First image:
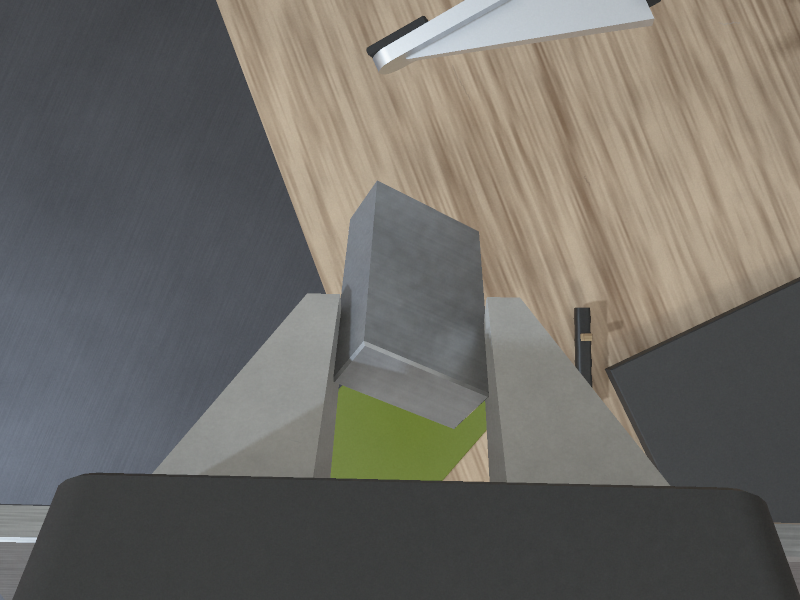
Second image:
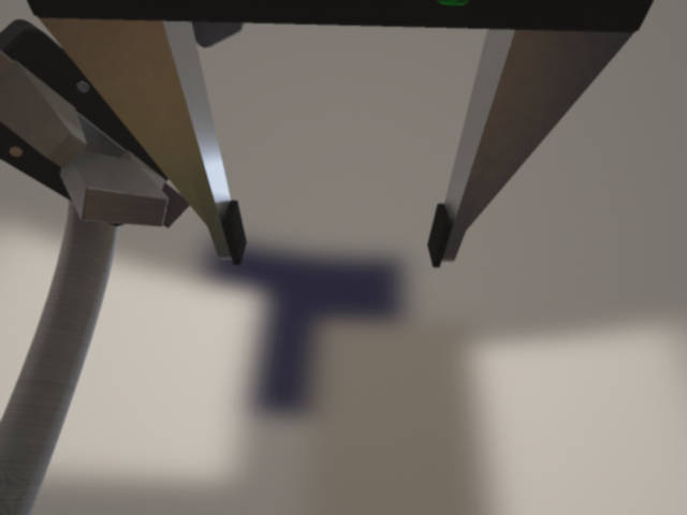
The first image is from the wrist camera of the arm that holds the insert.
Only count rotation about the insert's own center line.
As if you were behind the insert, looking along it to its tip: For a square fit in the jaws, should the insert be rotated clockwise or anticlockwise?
Anticlockwise
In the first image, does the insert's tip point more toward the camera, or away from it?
Away
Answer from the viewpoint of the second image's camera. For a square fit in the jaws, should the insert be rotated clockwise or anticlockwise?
Clockwise
